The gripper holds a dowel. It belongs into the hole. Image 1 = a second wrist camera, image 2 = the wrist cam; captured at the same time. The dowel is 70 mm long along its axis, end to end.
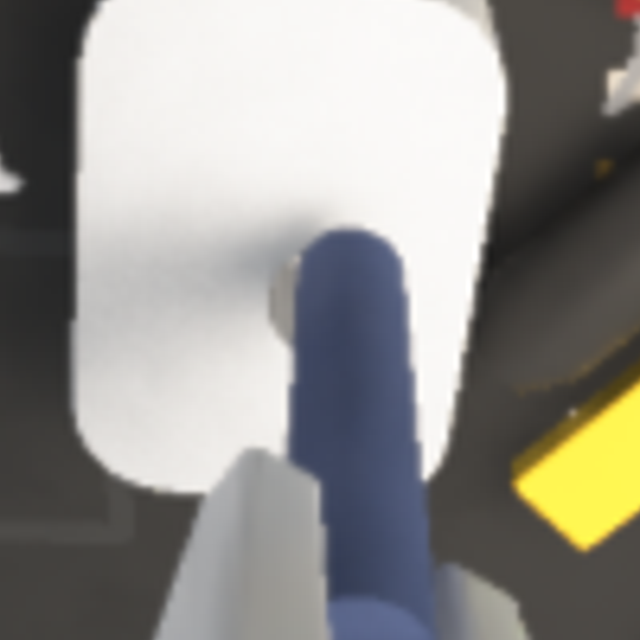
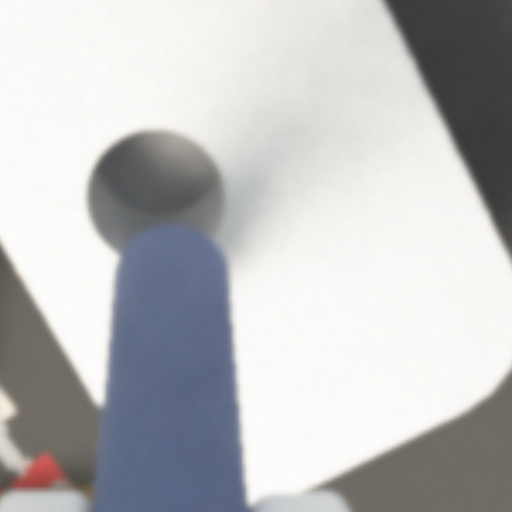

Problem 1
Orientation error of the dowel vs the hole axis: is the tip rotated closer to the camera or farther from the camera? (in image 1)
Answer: Farther
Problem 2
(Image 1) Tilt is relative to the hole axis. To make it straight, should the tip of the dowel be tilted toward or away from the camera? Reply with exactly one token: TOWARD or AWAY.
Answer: TOWARD
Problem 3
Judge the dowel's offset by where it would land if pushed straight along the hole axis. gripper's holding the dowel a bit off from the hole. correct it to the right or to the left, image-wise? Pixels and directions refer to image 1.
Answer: to the left
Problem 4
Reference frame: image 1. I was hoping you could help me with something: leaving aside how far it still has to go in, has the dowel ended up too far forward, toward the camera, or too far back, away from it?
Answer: forward
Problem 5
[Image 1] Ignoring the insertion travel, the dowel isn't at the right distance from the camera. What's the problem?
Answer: It's too close to the camera.
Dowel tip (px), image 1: (351, 279)
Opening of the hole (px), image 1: (330, 306)
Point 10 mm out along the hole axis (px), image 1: (328, 346)
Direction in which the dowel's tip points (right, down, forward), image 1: [-0.01, -0.53, 0.85]
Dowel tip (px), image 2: (171, 282)
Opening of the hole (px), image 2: (154, 198)
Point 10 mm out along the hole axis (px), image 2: (152, 223)
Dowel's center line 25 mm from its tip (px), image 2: (171, 373)
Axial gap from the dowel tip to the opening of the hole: 0.69 cm
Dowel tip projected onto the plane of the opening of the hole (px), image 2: (172, 263)
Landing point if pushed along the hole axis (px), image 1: (351, 253)
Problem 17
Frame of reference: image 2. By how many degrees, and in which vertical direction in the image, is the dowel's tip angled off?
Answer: 2° up
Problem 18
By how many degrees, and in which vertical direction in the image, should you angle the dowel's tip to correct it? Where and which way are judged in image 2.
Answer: 2° down
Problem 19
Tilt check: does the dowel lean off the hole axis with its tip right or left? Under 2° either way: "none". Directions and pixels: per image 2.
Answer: none
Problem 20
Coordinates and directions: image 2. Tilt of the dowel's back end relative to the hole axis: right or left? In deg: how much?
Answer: 1° right
